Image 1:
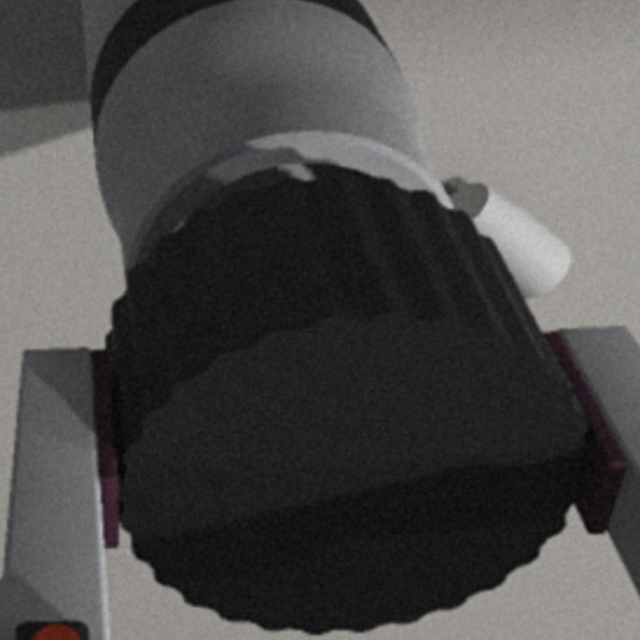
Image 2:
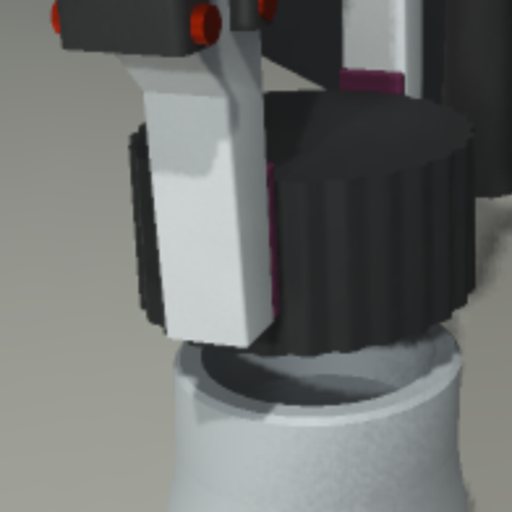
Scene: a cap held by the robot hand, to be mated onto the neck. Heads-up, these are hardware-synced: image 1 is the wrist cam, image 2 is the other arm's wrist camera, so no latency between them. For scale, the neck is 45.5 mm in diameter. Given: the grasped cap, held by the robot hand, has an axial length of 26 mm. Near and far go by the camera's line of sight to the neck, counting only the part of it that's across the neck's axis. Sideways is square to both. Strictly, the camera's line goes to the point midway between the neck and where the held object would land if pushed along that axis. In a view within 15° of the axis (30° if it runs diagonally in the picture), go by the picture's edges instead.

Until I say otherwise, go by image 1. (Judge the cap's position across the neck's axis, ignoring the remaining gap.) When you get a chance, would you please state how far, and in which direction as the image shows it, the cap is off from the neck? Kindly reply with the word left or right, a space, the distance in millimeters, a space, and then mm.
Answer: left 0.7 mm
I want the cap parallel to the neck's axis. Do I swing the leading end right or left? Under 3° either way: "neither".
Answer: neither
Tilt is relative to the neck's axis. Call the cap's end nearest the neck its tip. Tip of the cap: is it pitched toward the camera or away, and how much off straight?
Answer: Toward, 2°
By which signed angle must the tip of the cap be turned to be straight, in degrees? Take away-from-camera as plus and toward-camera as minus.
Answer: +2°
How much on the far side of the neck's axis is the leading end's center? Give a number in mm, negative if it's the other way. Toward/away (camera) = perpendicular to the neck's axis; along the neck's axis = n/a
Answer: 1.6
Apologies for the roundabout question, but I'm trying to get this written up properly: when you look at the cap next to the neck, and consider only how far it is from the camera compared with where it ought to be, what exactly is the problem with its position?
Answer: It's too far from the camera
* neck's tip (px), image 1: [293, 280]
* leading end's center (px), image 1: [306, 341]
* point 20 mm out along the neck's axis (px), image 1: [322, 377]
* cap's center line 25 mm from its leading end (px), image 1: [347, 488]
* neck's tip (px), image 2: [320, 348]
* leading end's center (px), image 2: [311, 283]
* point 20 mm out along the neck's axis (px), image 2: [321, 232]
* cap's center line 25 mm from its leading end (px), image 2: [306, 133]
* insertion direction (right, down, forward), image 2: [-0.05, 0.96, 0.26]
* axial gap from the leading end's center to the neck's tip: 11.0 mm
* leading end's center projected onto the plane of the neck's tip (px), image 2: [310, 346]
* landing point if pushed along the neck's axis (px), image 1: [290, 291]
